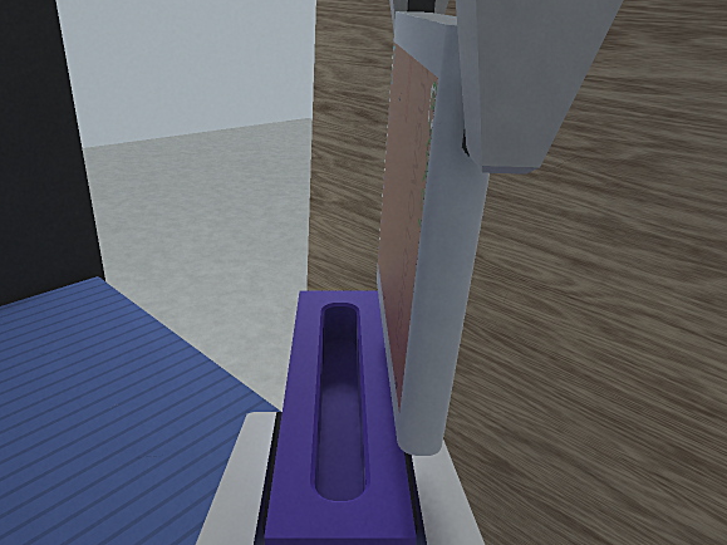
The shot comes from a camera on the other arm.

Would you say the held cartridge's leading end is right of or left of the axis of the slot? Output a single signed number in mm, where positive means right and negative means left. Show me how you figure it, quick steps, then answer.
Leading end at (401, 343), slot at (340, 377)
Gap along the axis ≈ 8.1 mm
Pushed straight in, it lands at (399, 376)
Its miss has a component of 59.1 px right
Scale that way ≈ 4.96 px/mm
Offset = 59.1 / 4.96 = 11.9 mm
Answer: 11.9
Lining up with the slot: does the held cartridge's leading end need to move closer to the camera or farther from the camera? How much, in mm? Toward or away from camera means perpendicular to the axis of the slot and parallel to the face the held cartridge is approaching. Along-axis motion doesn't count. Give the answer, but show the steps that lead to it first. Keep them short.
Leading end at (401, 343), slot at (340, 377)
Gap along the axis ≈ 8.1 mm
Pushed straight in, it lands at (399, 376)
Its miss has a component of 3.8 px farther from the camera
Scale that way ≈ 3.14 px/mm
Offset = 3.8 / 3.14 = 1.2 mm
Answer: Closer, 1.2 mm
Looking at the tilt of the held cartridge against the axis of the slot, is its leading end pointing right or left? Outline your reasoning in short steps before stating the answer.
Leading end at (401, 343)
50 mm back along its center line: (431, 65)
If it were straight, that would be at (421, 64)
The difference has a component of 10.2 px right
At about 6.83 px/mm, that's 10.2 / 6.83 = 1.5 mm
Its back end leans asin(1.5 / 50) = 2° that way, so its leading end points left
Answer: Left
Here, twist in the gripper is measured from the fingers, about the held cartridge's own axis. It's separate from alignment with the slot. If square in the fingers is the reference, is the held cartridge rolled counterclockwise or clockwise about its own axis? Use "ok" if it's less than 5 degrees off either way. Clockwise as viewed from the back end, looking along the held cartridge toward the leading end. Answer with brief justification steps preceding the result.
Across its leading end, its midline runs from (384, 342) to (419, 343)
Square in the fingers, that would run from (384, 342) to (419, 343)
So it's rolled about 0°
Answer: ok
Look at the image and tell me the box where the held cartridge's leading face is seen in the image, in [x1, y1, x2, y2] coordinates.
[377, 275, 440, 454]
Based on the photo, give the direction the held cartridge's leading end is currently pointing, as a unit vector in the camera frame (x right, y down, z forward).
[-0.03, 0.87, 0.49]
